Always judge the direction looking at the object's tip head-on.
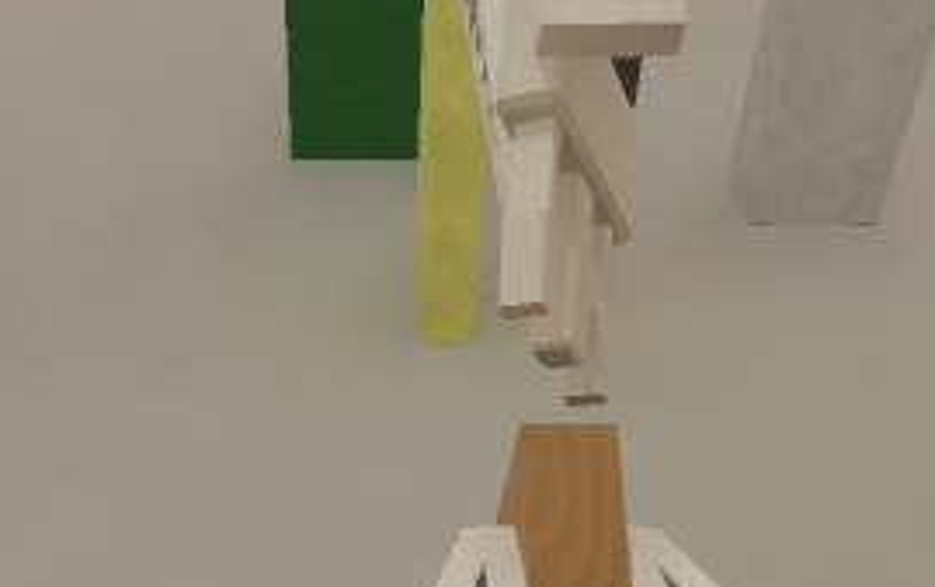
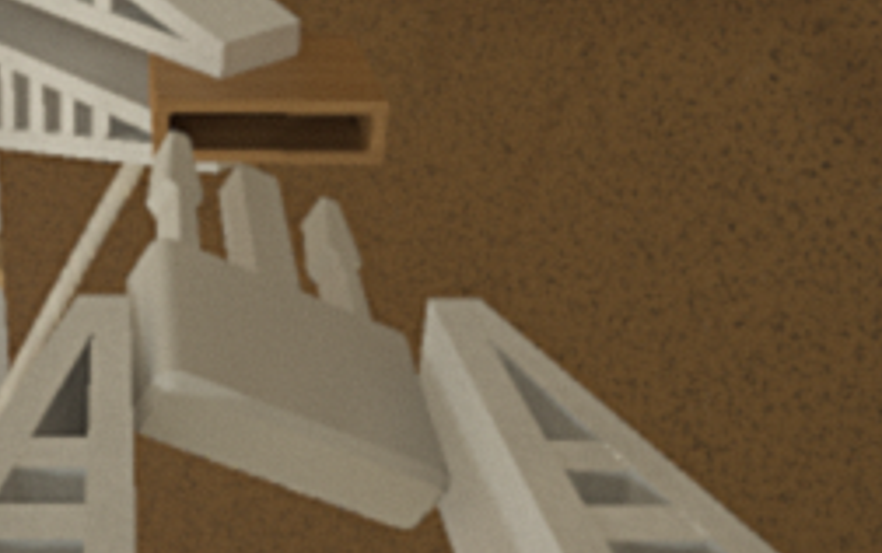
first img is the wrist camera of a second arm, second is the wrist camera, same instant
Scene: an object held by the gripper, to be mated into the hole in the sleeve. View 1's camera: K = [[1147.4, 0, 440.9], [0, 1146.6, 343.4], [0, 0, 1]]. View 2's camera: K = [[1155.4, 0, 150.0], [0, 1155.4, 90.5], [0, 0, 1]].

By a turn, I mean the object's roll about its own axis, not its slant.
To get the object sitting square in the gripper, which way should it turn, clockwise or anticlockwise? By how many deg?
clockwise, 25.9 degrees
